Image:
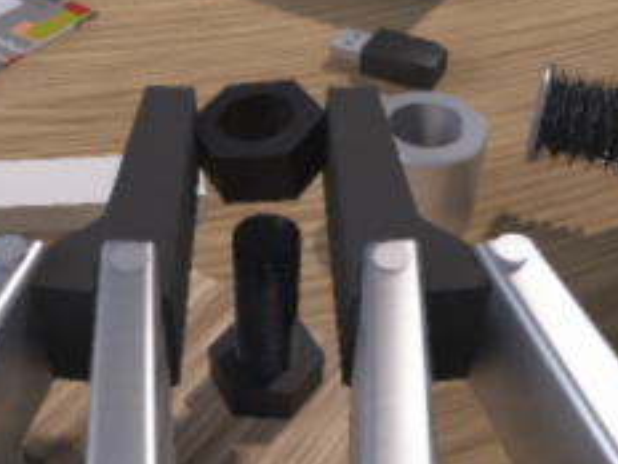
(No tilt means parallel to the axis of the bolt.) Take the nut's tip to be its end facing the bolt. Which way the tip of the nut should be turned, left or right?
It should be turned to the left.
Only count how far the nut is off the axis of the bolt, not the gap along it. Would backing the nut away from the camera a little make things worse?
Yes
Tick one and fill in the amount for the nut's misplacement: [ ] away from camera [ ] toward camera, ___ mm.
Away from camera, 5 mm
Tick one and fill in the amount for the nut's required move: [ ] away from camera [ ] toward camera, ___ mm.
Toward camera, 5 mm
